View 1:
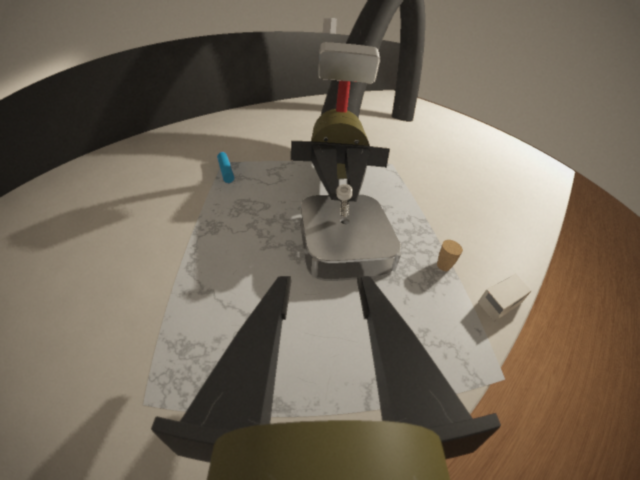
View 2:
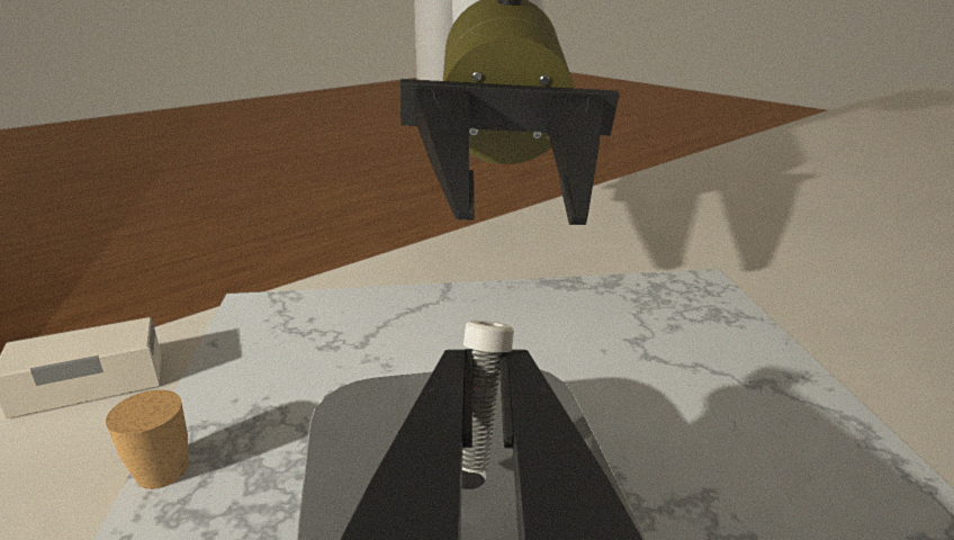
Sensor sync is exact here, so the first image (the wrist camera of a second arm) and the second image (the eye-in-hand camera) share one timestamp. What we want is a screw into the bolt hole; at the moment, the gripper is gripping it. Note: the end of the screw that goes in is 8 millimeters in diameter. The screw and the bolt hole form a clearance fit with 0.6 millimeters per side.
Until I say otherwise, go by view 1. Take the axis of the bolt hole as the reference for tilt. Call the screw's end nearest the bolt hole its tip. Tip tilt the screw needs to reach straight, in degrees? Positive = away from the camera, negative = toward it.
-24°
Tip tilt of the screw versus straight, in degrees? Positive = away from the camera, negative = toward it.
+24°
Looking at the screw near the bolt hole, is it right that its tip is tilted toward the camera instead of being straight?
No
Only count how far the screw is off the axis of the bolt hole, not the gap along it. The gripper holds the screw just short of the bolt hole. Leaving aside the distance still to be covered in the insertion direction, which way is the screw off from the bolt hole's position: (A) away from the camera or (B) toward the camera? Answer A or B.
A
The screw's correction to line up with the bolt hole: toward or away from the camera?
Toward
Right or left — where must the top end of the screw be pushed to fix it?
It must be pushed to the right.
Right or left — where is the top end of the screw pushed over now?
It is pushed over to the left.
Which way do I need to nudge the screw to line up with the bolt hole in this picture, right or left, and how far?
Right, 1.5 mm
